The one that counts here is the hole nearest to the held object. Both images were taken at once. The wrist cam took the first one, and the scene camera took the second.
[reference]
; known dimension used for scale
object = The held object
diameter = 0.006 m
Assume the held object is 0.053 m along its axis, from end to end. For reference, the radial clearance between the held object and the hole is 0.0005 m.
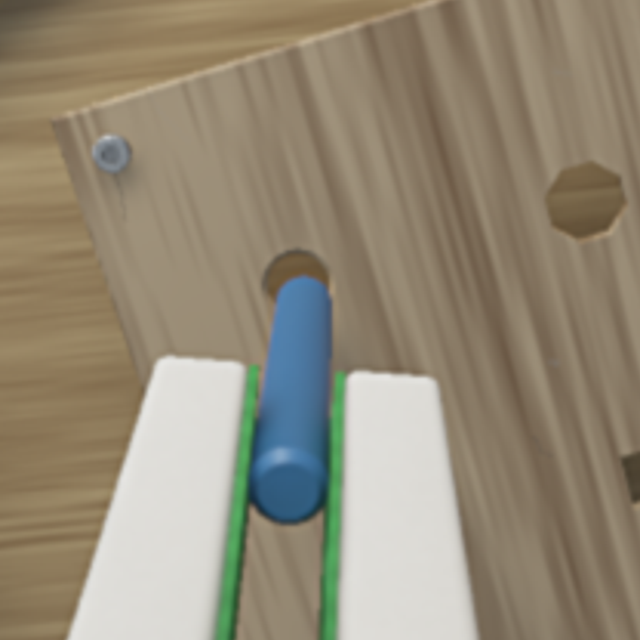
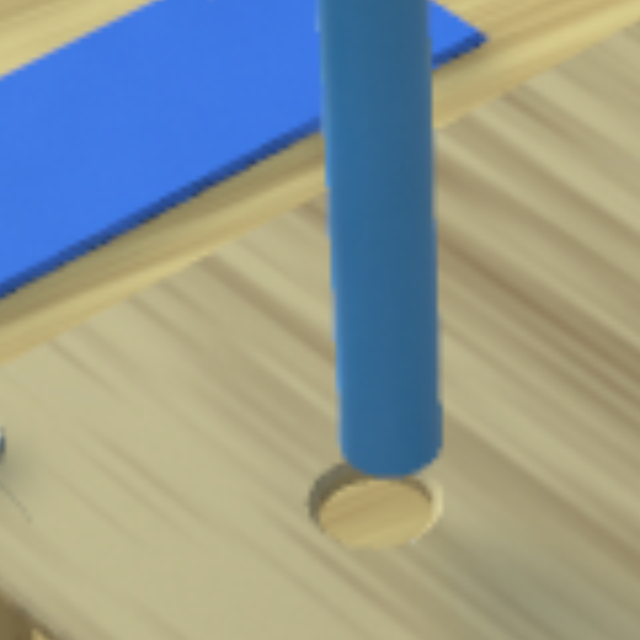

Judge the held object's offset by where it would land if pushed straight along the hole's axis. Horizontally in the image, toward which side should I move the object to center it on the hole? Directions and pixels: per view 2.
The left.
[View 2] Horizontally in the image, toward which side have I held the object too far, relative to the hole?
The right.
